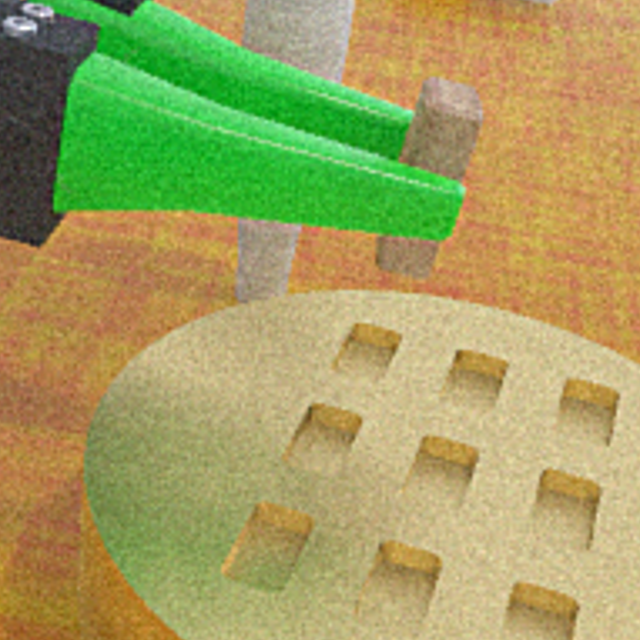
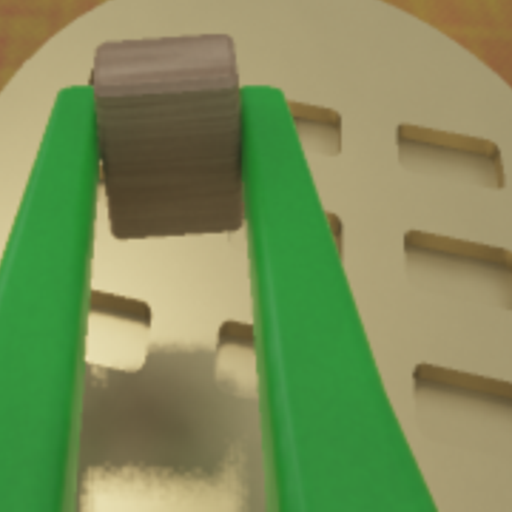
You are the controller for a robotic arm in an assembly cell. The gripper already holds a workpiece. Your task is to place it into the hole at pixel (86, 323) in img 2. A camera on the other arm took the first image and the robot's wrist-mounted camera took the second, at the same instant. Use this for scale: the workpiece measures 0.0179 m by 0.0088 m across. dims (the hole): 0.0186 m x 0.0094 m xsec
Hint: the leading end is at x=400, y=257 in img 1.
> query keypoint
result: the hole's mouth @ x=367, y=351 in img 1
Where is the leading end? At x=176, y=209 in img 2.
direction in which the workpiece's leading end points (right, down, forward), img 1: [-0.19, 0.84, 0.50]
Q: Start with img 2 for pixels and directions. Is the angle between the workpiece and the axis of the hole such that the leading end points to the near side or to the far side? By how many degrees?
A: 5° to the near side
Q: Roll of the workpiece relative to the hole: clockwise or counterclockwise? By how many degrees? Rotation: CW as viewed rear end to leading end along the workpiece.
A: 11° counterclockwise
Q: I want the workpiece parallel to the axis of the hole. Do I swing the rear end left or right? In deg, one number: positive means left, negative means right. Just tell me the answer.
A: -8
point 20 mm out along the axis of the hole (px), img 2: x=92, y=245
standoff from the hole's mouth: 26 mm
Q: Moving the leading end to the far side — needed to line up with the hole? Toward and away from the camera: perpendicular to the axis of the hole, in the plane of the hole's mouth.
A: no
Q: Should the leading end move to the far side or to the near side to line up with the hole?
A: near side
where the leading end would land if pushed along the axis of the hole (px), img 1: x=373, y=387
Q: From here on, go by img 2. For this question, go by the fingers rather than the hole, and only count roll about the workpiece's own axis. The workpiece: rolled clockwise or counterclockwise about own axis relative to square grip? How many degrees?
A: 2° counterclockwise
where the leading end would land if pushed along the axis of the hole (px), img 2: x=161, y=311
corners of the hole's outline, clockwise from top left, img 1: x=355, y=320, x=404, y=333, x=380, y=385, x=327, y=370
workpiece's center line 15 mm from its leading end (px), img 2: x=170, y=128
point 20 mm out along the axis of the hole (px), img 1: x=387, y=254
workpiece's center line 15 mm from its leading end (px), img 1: x=429, y=169
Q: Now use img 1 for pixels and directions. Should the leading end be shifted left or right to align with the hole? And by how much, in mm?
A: 2 mm left
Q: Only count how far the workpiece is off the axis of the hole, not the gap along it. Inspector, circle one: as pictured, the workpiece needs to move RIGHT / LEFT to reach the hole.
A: Left
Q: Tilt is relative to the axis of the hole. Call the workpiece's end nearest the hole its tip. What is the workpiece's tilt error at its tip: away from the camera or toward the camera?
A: The tip is off by 8° toward the camera.
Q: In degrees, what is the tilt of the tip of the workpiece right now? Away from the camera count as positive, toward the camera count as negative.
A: -8°
